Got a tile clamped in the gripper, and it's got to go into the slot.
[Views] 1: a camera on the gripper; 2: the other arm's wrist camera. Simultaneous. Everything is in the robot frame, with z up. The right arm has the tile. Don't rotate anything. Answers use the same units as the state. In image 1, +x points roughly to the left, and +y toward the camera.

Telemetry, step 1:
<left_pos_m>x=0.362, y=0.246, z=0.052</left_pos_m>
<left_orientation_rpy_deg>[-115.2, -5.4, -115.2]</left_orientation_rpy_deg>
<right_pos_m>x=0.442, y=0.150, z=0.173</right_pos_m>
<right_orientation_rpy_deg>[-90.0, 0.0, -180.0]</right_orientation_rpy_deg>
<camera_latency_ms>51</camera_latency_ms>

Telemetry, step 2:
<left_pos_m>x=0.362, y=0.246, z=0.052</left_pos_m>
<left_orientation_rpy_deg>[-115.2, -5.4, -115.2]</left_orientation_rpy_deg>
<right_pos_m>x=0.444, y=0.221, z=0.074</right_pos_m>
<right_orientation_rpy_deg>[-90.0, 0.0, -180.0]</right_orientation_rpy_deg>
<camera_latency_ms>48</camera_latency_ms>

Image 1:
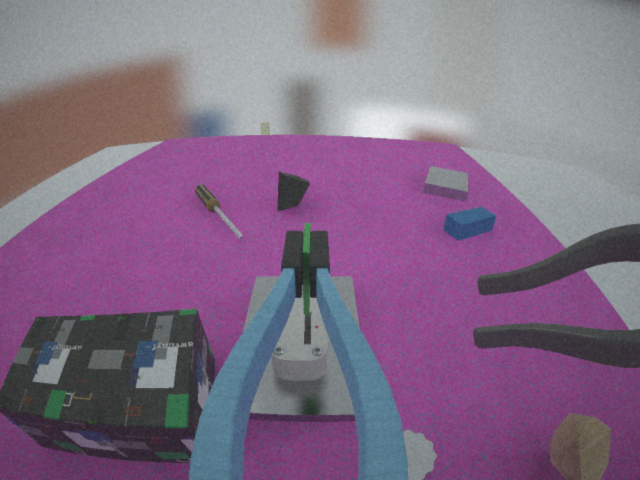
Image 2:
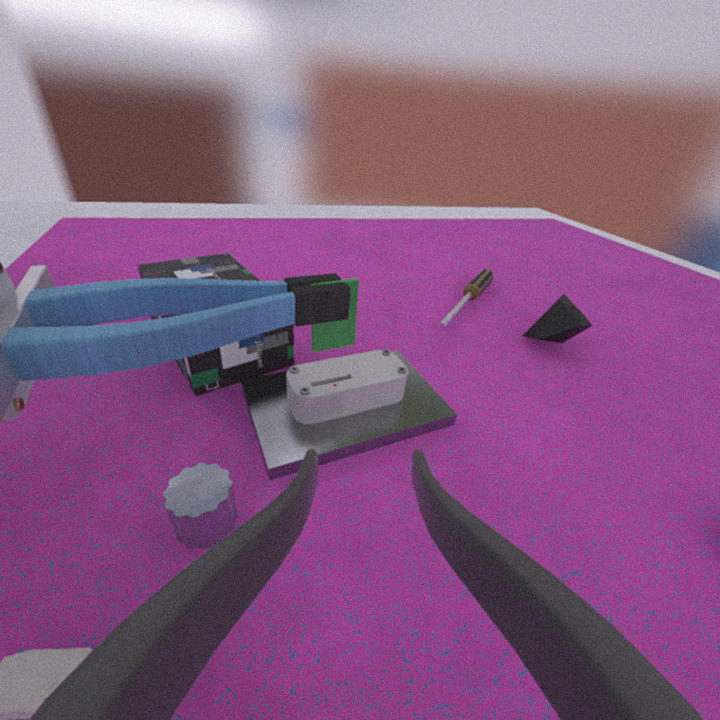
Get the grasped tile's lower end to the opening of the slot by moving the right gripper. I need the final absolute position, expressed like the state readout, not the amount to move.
x=0.444, y=0.221, z=0.051
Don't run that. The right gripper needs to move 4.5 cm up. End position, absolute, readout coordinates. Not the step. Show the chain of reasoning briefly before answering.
Now at x=0.444, y=0.221, z=0.074
Move by x=0.000, y=0.000, z=0.045
x: 0.444 + 0.000 = 0.444
y: 0.221 + 0.000 = 0.221
z: 0.074 + 0.045 = 0.119
Final answer: x=0.444, y=0.221, z=0.119
